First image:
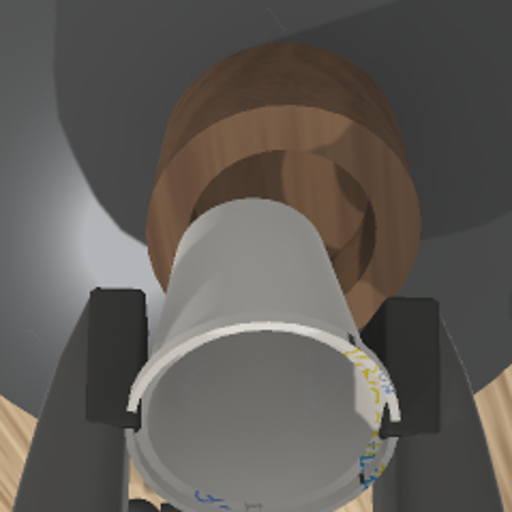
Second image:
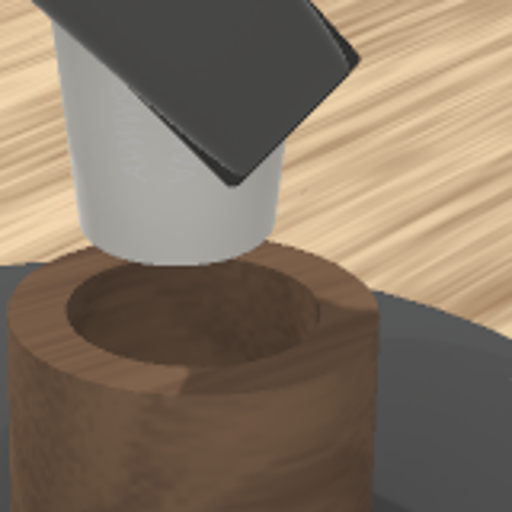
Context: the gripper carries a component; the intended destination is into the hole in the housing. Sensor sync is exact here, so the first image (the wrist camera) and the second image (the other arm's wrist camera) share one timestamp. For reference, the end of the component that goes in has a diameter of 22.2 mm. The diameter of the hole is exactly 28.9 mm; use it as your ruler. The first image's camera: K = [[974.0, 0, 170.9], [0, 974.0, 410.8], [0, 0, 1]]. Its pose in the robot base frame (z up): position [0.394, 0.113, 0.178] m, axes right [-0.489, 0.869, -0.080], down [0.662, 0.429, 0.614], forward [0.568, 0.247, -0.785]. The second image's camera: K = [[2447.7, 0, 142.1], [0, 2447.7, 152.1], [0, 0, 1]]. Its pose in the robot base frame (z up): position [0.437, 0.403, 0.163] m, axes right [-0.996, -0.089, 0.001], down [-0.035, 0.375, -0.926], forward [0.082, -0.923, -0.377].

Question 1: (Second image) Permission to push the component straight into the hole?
No. Tilt the component's rear end 4° away from the viewer, pivoting on its tip. Move the component 4.3 mm toward the viewer. Then slide it straight in.
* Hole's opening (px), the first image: (281, 238)
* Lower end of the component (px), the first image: (250, 266)
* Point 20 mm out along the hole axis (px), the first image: (282, 307)
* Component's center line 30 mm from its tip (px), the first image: (258, 395)
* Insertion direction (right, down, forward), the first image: [0.08, -0.61, 0.79]
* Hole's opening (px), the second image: (193, 308)
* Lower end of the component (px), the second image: (177, 219)
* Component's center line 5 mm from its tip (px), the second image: (177, 179)
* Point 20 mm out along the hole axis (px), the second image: (194, 144)
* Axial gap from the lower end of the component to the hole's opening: 9.1 mm
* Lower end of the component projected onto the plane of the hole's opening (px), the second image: (176, 292)
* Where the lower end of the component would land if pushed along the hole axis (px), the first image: (251, 236)
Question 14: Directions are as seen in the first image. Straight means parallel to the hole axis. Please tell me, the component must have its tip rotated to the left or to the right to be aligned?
To the right.
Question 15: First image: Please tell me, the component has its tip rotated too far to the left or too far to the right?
Too far to the left.
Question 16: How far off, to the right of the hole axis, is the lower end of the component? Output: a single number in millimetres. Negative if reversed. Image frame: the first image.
-4.7
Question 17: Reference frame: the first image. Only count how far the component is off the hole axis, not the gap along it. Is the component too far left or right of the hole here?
left
